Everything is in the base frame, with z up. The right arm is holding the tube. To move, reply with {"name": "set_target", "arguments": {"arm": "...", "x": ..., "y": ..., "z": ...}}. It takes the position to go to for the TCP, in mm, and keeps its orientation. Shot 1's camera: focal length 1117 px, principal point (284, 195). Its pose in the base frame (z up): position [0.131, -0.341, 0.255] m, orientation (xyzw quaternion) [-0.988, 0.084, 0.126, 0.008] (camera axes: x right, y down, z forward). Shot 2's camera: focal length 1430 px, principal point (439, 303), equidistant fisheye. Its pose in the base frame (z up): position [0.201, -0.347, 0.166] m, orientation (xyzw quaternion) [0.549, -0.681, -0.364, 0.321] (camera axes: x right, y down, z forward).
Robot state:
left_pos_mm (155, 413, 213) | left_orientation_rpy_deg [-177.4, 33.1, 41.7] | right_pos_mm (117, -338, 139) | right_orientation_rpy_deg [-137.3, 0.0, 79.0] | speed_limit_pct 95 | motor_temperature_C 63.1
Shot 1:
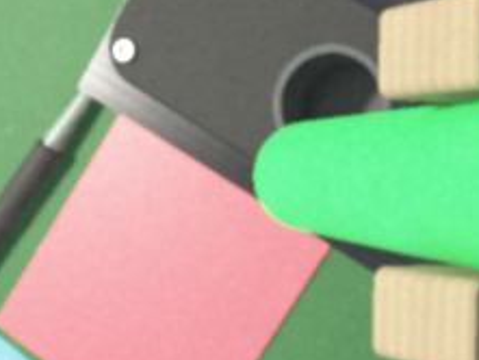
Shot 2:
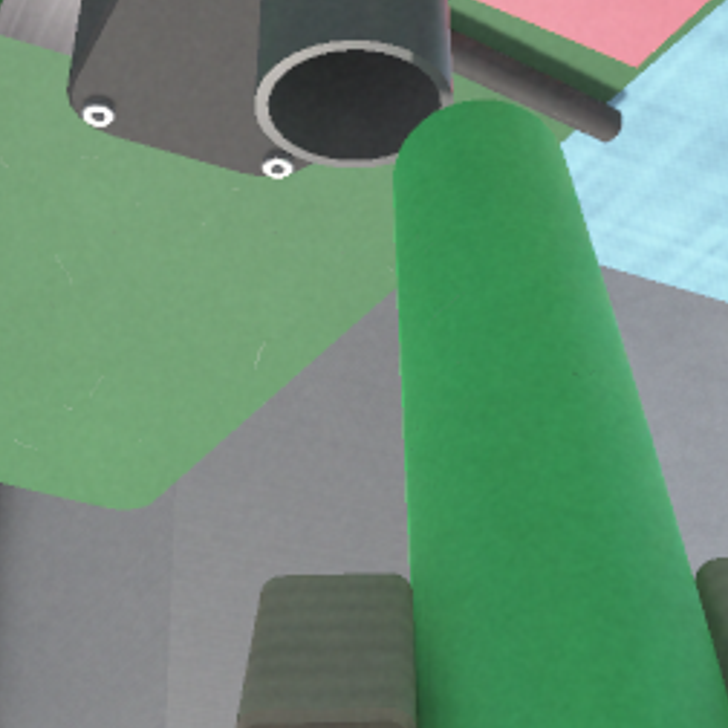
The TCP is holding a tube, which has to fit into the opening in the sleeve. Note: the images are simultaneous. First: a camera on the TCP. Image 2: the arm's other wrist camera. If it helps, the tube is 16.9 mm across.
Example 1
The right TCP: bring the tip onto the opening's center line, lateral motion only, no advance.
{"name": "set_target", "arguments": {"arm": "right", "x": 121, "y": -327, "z": 139}}
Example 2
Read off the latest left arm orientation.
[-177.4, 33.1, 41.7]
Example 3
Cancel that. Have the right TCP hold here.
{"name": "set_target", "arguments": {"arm": "right", "x": 117, "y": -338, "z": 139}}
